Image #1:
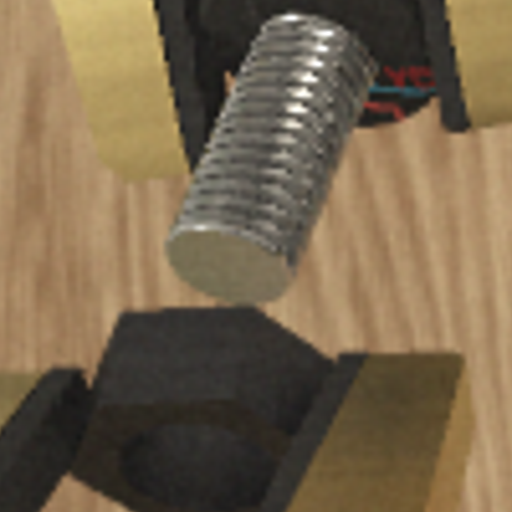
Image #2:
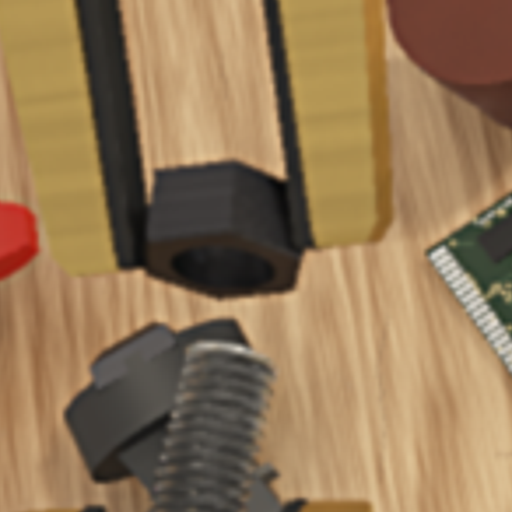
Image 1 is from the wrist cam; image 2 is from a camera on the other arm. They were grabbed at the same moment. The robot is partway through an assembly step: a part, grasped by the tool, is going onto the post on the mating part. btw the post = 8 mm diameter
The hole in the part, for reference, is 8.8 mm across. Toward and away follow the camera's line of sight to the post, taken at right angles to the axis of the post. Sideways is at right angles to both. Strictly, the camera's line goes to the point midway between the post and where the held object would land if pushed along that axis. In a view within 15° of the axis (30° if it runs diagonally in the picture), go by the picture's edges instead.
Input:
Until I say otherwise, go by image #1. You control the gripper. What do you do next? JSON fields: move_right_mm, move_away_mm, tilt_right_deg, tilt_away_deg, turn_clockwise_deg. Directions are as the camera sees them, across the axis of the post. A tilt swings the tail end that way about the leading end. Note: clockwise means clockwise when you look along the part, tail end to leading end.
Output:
{"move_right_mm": -1.9, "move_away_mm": 1.7, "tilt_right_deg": -8, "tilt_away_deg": 5, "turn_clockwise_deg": 0}
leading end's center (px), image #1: (220, 371)
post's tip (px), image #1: (226, 268)
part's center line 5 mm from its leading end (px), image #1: (205, 442)
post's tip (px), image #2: (233, 358)
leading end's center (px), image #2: (223, 268)
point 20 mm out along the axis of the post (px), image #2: (282, 149)
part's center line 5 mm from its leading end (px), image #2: (227, 216)
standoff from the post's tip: 8.0 mm
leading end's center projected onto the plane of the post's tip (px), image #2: (202, 353)
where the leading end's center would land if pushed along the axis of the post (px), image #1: (264, 264)
